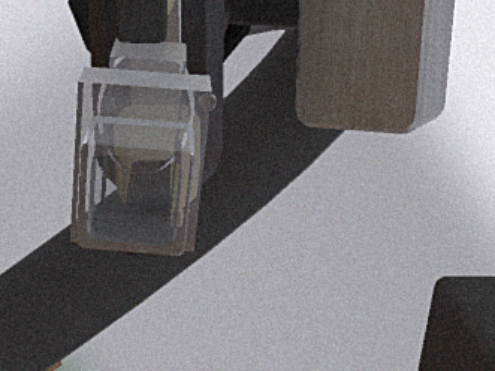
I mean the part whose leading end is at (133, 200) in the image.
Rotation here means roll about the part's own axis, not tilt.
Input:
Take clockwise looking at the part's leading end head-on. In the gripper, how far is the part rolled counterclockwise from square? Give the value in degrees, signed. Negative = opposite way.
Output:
-6
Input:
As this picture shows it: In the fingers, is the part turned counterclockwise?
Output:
no
